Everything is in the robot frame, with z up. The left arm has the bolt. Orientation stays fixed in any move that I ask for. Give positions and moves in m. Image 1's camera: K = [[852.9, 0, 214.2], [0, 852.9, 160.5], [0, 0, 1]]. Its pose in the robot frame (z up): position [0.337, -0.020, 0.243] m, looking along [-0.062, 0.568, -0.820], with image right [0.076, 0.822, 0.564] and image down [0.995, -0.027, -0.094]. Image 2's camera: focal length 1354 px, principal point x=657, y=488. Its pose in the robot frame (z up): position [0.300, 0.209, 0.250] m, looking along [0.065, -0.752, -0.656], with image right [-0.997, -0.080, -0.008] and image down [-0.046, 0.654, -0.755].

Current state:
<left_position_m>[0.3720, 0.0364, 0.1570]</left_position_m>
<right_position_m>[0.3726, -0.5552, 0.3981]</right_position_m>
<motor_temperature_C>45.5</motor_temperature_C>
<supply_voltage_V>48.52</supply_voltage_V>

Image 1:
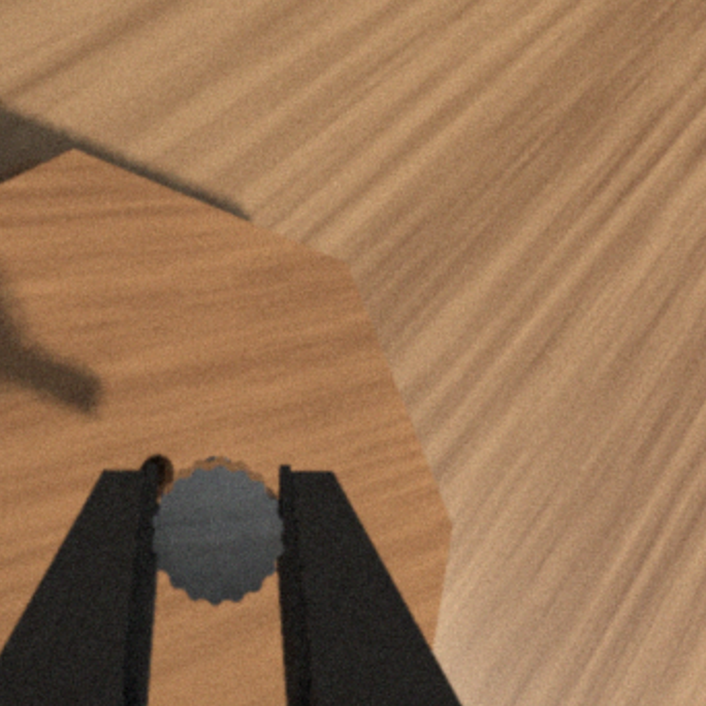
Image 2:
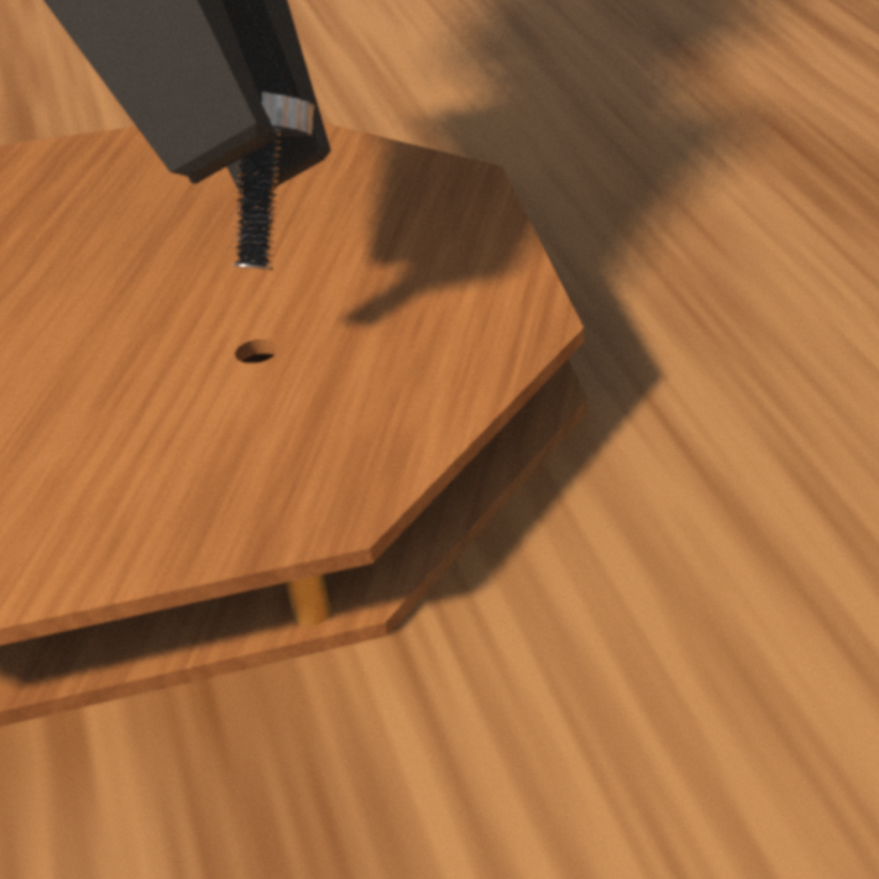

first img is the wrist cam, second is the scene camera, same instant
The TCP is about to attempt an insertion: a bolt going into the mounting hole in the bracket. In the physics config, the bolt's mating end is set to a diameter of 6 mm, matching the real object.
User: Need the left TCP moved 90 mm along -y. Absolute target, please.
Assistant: [0.3720, -0.0536, 0.1570]

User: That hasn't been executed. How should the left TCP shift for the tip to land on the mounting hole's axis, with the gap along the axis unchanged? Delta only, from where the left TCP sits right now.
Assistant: [0.0029, -0.0009, 0.0000]

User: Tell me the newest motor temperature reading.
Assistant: 45.5 C
